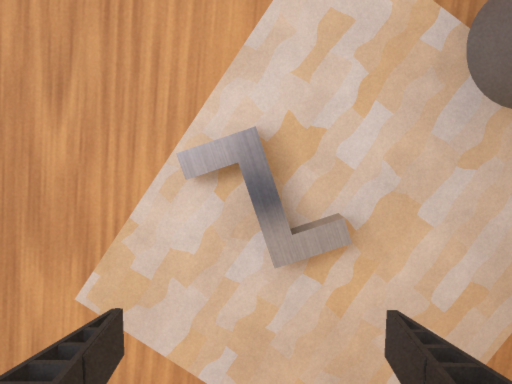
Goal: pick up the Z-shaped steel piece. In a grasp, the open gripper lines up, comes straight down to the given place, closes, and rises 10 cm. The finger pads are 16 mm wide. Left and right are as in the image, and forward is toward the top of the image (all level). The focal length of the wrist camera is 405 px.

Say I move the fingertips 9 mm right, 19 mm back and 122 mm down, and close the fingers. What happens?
A finger catches its edge, and pushes it aside.

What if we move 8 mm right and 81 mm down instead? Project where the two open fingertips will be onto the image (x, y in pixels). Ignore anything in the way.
(189, 258) and (351, 259)

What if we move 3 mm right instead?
(132, 331) and (394, 333)

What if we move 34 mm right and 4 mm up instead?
(227, 338) and (496, 340)

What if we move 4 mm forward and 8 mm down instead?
(130, 308) and (378, 310)

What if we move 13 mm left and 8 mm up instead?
(72, 344) and (350, 345)

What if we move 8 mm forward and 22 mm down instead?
(142, 282) and (367, 284)
